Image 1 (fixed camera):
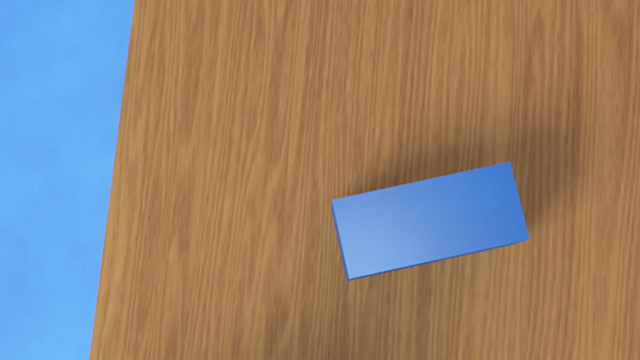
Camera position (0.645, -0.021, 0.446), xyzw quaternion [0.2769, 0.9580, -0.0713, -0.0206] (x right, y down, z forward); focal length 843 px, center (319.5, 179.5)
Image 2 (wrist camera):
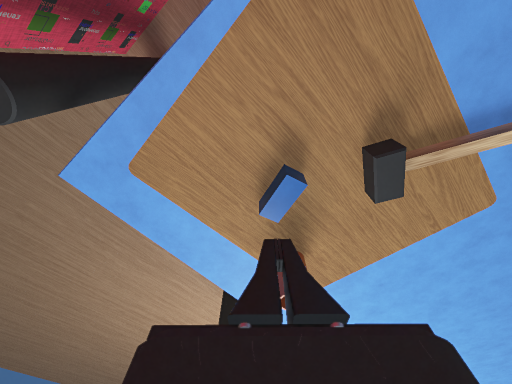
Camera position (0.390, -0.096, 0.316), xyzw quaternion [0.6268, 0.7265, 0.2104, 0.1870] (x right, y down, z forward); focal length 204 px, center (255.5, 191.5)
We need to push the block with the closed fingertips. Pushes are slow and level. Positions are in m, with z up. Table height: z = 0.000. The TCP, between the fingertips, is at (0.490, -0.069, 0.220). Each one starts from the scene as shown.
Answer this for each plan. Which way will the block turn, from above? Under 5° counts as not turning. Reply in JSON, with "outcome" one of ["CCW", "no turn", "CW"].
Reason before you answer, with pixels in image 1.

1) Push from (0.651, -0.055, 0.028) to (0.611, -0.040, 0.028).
Center of mass: (425, 223)
Path: (272, 255) to (356, 236)
The line of the push goes through the center of mass.
That leaves almost no lever to turn it.
Answer: {"outcome": "no turn"}

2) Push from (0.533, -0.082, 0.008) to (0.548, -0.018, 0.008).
Center of mass: (425, 223)
Path: (435, 96) to (478, 211)
Looking along the push, its line passes 0.030 m left of the center of mass.
Pushing on the left turns it clockwise.
Answer: {"outcome": "CW"}

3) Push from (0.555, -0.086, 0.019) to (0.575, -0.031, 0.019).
Center of mass: (425, 223)
Path: (398, 107) to (424, 215)
Looking along the push, its line passes 0.001 m left of the center of mass.
That leaves almost no lever to turn it.
Answer: {"outcome": "no turn"}

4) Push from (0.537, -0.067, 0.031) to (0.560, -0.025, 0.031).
Center of mass: (425, 223)
Path: (452, 113) to (460, 208)
Looking along the push, its line passes 0.016 m left of the center of mass.
Pushing on the left turns it clockwise.
Answer: {"outcome": "CW"}

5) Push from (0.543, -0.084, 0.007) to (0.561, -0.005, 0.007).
Center of mass: (425, 223)
Path: (417, 102) to (472, 245)
Looking along the push, its line passes 0.021 m left of the center of mass.
Pushing on the left turns it clockwise.
Answer: {"outcome": "CW"}

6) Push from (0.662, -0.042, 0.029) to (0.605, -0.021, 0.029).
Center of mass: (425, 223)
Path: (266, 289) to (387, 262)
Looking along the push, its line passes 0.016 m right of the center of mass.
Pushing on the right turns it counterclockwise.
Answer: {"outcome": "CCW"}

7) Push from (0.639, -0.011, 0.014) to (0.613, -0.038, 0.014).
Center of mass: (425, 223)
Path: (339, 317) to (354, 245)
Looking along the push, its line passes 0.033 m left of the center of mass.
Pushing on the left turns it clockwise.
Answer: {"outcome": "CW"}

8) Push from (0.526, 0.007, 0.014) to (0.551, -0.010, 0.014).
Center of mass: (425, 223)
Path: (545, 228) to (484, 226)
The line of the push goes through the center of mass.
That leaves almost no lever to turn it.
Answer: {"outcome": "no turn"}
